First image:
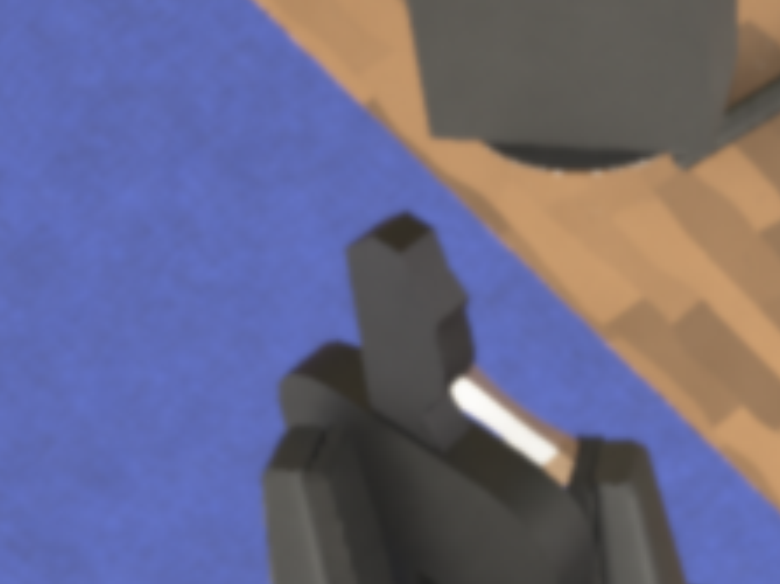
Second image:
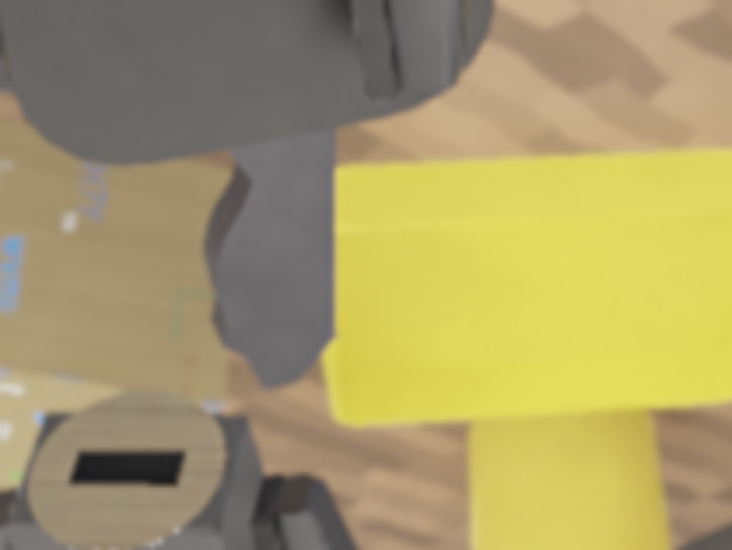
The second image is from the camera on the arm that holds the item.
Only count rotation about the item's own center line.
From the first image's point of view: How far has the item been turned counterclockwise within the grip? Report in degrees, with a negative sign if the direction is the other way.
-29
